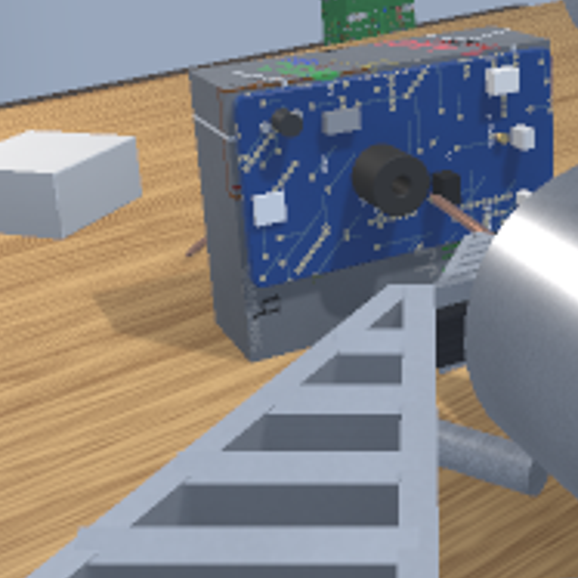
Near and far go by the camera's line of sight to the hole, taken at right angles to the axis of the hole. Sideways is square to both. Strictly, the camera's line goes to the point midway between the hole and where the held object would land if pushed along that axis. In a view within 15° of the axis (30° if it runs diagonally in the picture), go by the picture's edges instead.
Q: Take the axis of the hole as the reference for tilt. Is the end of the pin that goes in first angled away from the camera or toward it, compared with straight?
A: toward
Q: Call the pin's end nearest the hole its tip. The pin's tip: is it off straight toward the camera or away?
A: Toward, by 3°.
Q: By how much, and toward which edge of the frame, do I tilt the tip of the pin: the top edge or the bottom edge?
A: 5° toward the bottom edge
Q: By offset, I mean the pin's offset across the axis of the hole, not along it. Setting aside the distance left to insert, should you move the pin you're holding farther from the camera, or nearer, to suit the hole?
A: Nearer
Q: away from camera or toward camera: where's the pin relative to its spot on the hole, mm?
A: away from camera, 6.0 mm
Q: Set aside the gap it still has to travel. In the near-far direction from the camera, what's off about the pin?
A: It's too far from the camera.
